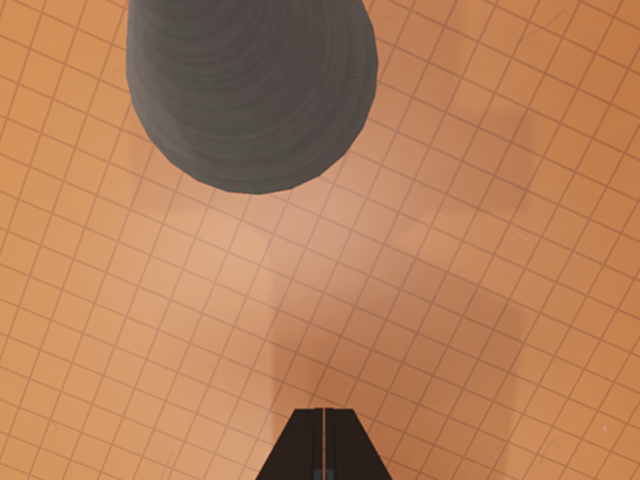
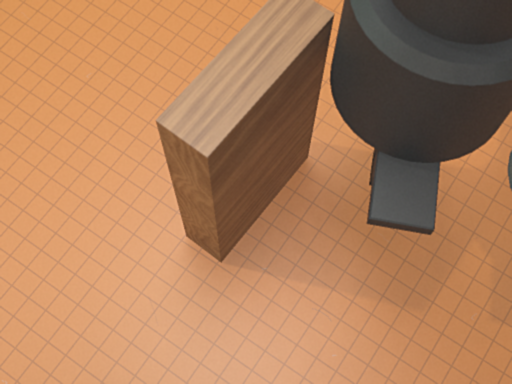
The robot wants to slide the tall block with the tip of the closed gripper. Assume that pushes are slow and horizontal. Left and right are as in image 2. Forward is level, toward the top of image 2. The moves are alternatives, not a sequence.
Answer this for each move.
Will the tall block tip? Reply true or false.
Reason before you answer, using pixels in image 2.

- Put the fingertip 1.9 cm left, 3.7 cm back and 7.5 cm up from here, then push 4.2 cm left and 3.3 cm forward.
Center of mass: (248, 142)
Path: (371, 183) to (239, 93)
The push is 8.5 cm up, and the edge of the base is 1.0 cm past the center of mass.
Tipping takes table friction over about 0.1, and most tables have more.
Answer: true

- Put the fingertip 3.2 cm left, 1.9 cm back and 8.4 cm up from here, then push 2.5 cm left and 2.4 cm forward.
Center of mass: (248, 142)
Path: (330, 118) to (251, 53)
The push is 9.5 cm up, and the edge of the base is 1.0 cm past the center of mass.
Tipping takes table friction over about 0.1, and most tables have more.
Answer: true
